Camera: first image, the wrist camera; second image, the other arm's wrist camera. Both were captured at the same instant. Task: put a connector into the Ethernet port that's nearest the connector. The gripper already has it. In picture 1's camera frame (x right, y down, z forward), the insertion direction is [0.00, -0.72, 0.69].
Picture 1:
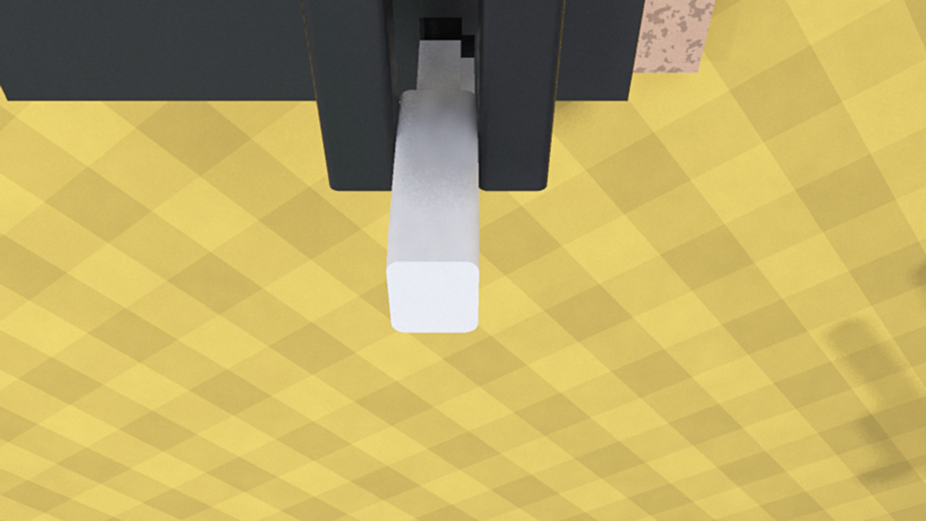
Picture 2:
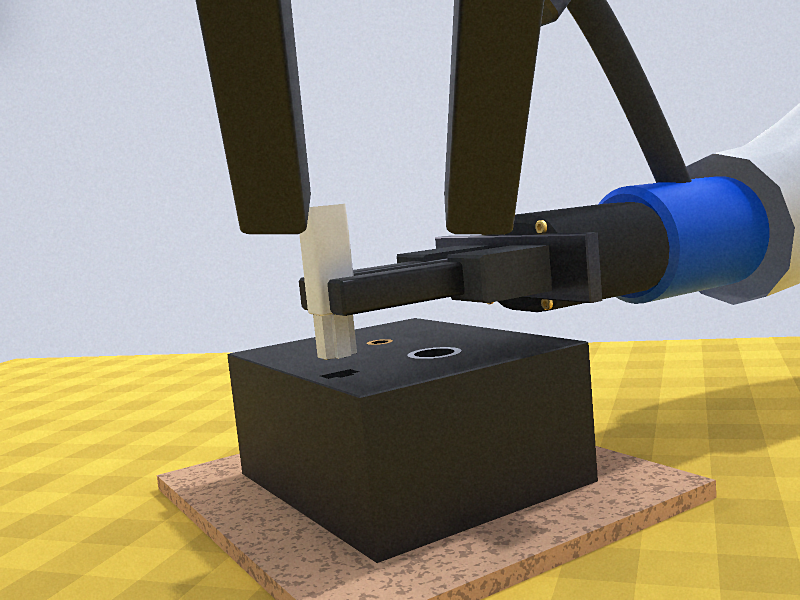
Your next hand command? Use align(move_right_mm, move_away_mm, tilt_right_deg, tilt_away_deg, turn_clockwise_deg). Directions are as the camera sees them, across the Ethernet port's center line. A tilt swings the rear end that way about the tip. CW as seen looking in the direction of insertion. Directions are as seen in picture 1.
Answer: align(-0.1, 0.0, 0, 0, 0)

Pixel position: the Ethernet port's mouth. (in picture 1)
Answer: [441, 49]

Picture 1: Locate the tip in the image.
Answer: [440, 70]

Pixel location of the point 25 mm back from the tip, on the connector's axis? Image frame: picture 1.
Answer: [437, 167]

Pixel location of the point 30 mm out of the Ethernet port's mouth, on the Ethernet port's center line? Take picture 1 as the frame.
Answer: [437, 161]

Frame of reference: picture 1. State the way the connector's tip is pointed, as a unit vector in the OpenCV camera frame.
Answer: [0.00, -0.73, 0.69]

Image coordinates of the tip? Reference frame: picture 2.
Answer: [337, 355]

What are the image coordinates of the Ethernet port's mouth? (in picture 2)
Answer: [339, 373]

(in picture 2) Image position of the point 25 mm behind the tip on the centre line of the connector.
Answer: [329, 282]

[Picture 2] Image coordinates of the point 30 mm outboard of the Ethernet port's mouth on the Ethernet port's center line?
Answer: [330, 285]

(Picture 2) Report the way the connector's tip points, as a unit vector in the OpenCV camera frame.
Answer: [0.10, 0.99, 0.12]

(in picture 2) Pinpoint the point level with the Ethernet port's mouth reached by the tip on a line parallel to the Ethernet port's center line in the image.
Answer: [339, 373]

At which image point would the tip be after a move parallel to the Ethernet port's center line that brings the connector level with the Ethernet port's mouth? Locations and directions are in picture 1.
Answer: [441, 49]
